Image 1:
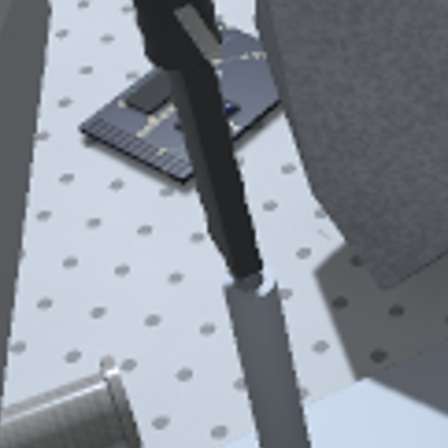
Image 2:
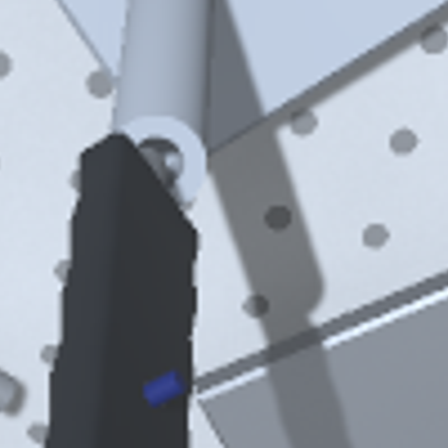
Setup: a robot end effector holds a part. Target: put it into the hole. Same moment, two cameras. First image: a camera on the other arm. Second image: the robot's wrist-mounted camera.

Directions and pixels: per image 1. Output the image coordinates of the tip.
[241, 270]
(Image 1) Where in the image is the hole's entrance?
[249, 280]
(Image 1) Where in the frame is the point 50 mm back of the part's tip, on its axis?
[174, 9]
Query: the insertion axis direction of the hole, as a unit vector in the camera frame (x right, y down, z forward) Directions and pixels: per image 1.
[0.07, 0.78, 0.62]
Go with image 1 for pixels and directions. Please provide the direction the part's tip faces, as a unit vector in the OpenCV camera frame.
[0.07, 0.73, 0.68]
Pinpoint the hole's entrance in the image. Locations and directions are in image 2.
[156, 164]
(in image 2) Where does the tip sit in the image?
[142, 168]
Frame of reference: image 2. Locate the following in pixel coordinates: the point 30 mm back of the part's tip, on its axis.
[122, 408]
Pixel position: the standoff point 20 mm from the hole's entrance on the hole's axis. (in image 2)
[144, 294]
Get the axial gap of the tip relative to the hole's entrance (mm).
2 mm
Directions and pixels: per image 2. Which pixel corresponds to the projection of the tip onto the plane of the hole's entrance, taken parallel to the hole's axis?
[143, 159]
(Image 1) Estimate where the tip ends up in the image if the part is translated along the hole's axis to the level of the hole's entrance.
[243, 278]
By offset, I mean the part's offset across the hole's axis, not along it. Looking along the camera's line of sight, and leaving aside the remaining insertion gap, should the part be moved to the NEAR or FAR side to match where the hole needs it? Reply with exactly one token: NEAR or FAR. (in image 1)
NEAR
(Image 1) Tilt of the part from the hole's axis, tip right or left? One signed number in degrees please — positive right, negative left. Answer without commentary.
1
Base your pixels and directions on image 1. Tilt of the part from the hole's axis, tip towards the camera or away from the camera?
Away
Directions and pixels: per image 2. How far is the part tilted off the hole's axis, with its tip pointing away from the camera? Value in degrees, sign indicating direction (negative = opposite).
-4
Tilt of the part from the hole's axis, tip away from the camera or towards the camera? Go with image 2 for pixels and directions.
Towards
